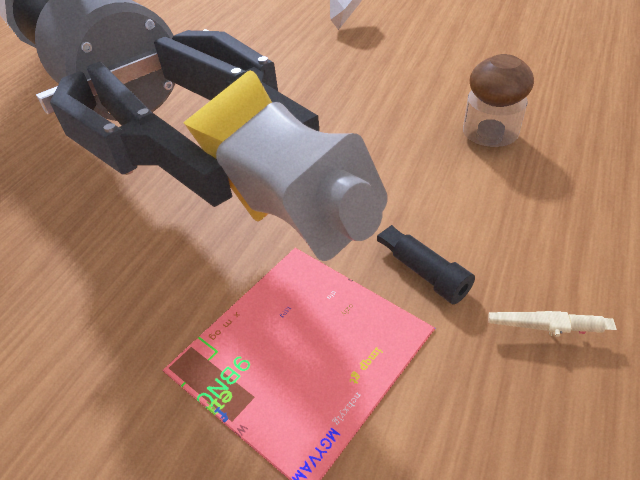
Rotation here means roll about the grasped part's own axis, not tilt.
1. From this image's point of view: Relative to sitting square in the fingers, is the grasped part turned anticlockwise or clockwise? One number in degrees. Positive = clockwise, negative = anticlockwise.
-15

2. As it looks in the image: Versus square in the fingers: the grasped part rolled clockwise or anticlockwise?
anticlockwise

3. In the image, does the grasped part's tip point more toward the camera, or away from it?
toward

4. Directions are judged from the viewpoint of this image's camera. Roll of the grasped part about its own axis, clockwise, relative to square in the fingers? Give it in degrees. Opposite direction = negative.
-15
